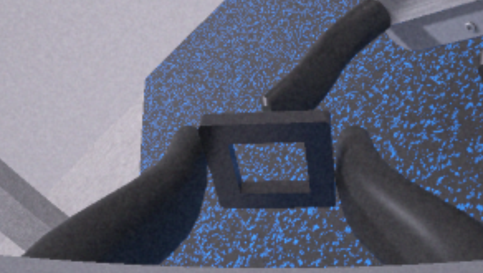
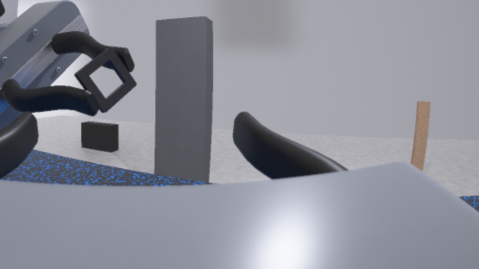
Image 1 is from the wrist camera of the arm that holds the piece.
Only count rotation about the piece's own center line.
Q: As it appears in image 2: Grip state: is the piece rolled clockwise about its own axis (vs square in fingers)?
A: Yes

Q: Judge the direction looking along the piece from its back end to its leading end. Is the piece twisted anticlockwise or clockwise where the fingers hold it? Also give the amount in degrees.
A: Anticlockwise, 7 degrees

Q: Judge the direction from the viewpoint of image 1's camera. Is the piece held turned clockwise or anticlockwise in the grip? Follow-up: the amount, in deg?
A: Anticlockwise, 7 degrees
